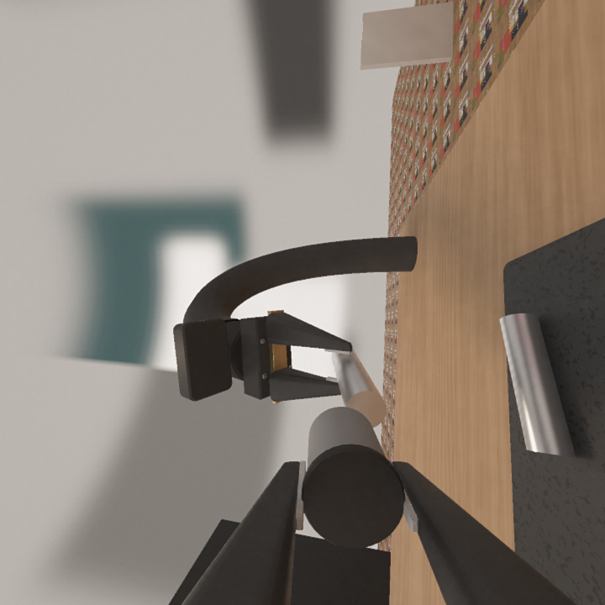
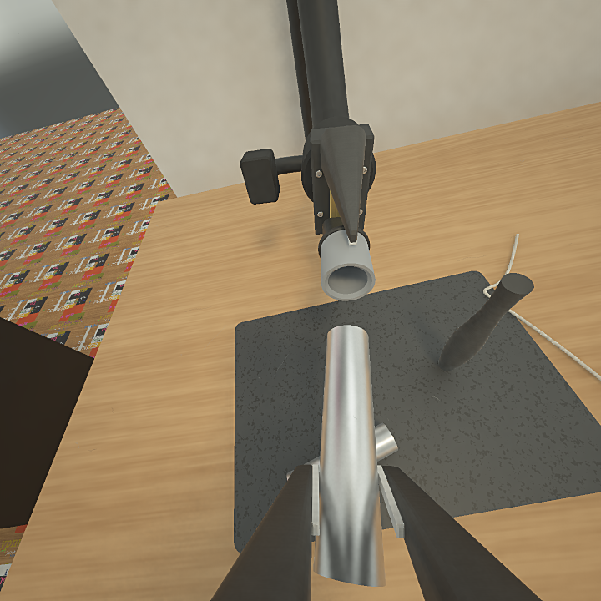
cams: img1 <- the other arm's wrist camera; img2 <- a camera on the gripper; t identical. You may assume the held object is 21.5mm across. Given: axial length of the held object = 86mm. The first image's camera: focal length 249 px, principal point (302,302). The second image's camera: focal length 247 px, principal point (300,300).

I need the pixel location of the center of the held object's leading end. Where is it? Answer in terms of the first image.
(366,410)
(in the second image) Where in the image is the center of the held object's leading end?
(347,337)
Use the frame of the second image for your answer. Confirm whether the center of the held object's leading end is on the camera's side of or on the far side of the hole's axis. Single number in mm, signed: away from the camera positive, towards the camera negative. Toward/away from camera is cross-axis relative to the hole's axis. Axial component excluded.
15.5
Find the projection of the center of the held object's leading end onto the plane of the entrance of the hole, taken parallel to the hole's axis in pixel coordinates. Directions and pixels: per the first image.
(377,435)
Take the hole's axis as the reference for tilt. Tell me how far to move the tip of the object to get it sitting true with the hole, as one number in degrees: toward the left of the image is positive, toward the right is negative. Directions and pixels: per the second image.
5°
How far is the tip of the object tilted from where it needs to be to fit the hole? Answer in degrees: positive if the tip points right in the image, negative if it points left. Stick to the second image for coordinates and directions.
+5°
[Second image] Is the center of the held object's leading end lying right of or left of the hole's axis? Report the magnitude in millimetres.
3.5 mm left
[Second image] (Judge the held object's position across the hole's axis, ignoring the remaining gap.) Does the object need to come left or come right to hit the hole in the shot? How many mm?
Right, 3.5 mm
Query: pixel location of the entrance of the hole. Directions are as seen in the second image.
(348,283)
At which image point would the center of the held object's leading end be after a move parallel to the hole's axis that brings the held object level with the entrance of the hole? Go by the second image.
(343,302)
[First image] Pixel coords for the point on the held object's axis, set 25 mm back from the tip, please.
(357,388)
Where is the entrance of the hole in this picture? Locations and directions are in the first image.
(341,439)
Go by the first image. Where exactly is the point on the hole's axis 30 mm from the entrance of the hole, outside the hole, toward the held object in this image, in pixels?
(335,408)
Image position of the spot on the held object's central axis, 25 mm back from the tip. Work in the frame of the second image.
(347,382)
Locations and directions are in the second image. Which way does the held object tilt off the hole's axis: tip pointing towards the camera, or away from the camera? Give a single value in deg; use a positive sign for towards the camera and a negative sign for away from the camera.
-2
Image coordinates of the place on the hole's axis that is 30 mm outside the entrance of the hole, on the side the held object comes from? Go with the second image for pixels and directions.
(353,329)
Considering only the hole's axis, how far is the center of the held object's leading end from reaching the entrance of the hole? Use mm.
24.3 mm
